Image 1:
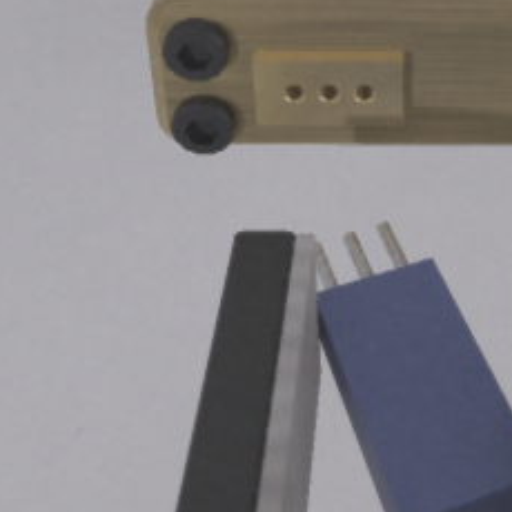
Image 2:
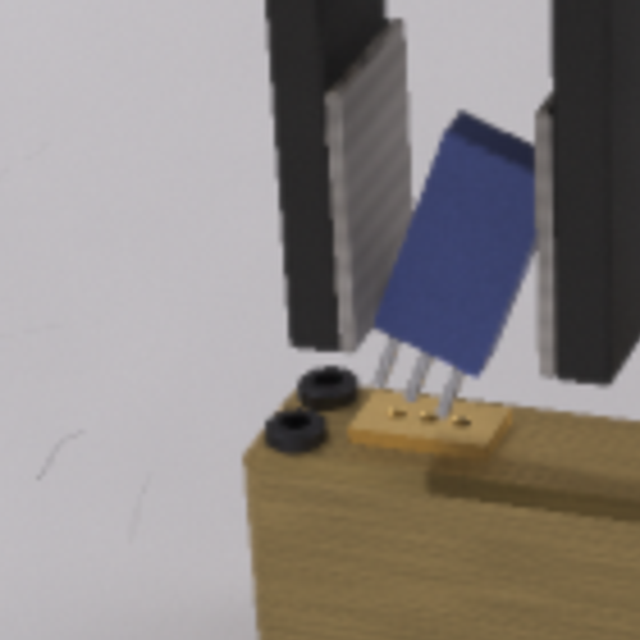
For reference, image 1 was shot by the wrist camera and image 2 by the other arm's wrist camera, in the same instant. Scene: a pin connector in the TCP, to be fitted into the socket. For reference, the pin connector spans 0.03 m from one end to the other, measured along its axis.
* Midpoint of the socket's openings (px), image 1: (329, 94)
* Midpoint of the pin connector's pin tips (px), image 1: (349, 236)
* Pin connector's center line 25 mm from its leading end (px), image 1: (448, 459)
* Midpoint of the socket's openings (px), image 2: (429, 417)
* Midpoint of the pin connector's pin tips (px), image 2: (410, 398)
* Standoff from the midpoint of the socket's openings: 8.3 mm
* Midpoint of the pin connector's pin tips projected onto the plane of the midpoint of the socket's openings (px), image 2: (413, 472)
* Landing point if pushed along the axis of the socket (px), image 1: (354, 178)
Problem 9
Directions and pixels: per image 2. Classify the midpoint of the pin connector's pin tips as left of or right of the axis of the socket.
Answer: Left
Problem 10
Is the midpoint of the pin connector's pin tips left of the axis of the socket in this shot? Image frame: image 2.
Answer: Yes
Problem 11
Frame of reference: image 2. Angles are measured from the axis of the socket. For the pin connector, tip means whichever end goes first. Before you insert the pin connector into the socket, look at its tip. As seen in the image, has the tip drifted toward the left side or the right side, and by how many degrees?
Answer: The left side, 19.4 degrees
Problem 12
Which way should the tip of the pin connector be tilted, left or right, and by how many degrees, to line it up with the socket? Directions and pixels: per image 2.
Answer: Right, 19.4 degrees
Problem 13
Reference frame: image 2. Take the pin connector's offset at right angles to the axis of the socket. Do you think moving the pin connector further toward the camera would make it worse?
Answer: Yes
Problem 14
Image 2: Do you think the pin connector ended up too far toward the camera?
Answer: Yes
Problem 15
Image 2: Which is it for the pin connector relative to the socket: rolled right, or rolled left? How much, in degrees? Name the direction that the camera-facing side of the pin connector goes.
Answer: Right, 0.1 degrees
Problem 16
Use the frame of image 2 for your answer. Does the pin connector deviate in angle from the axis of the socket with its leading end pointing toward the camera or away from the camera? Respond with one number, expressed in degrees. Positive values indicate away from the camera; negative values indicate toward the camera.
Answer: 10.3
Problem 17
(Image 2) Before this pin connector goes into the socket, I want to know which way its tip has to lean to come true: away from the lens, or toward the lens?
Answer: Toward the lens
